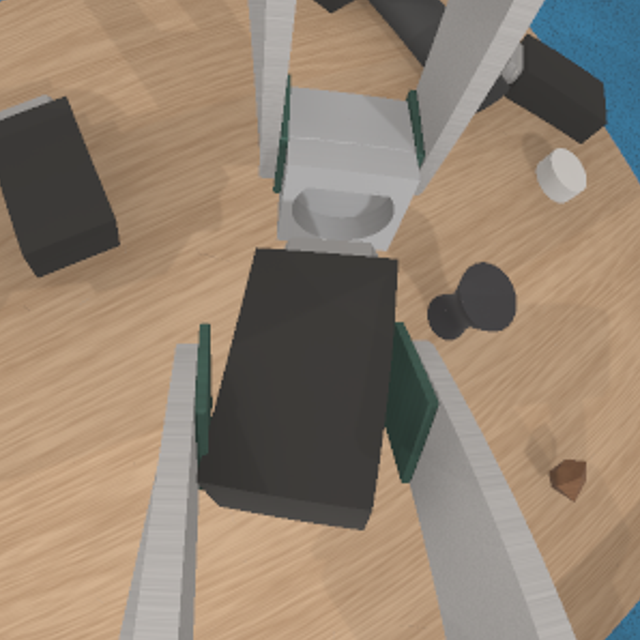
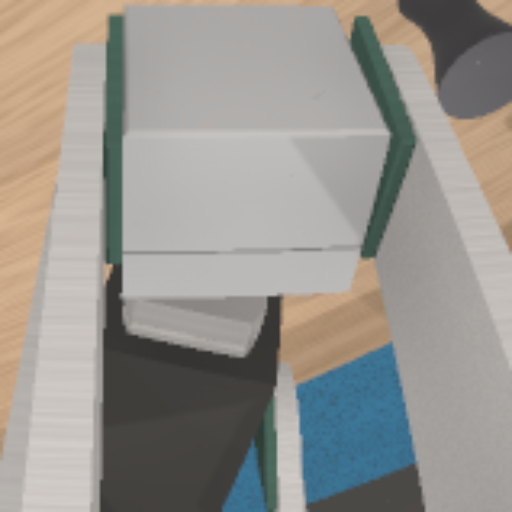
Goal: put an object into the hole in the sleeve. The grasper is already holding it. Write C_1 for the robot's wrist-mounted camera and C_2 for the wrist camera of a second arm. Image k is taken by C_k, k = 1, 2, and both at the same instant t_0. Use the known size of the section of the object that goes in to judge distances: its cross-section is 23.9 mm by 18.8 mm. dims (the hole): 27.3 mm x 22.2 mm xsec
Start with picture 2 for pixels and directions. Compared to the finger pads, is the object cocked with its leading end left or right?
right
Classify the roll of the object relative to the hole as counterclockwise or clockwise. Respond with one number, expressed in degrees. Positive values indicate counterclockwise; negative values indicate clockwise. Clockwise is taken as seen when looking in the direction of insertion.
+11.7
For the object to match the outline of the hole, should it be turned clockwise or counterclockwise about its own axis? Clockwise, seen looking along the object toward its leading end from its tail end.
clockwise
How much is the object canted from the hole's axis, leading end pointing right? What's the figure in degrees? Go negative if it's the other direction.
+6.5
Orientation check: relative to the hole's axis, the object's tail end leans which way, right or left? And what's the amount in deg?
left, 6.5°
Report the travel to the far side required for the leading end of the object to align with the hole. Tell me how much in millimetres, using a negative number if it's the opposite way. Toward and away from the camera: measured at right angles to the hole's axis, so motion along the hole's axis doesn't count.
+1.6
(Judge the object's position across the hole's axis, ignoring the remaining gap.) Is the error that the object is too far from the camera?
No
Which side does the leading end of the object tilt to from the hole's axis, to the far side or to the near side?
far side
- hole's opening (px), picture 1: (343, 212)
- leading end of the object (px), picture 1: (331, 256)
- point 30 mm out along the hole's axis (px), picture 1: (344, 315)
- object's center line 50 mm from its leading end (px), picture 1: (298, 453)
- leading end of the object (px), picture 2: (199, 285)
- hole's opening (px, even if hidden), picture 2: (226, 218)
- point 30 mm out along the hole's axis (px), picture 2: (211, 335)
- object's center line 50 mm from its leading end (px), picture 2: (152, 451)
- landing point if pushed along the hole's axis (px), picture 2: (206, 223)
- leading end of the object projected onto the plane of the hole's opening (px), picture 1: (331, 208)
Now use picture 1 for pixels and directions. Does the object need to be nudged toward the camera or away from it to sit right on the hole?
Away from it
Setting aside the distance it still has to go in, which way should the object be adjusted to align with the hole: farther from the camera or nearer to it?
Farther
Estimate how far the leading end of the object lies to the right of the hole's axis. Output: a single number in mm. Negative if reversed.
-3.1
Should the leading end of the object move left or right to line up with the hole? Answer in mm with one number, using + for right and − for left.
+3.1
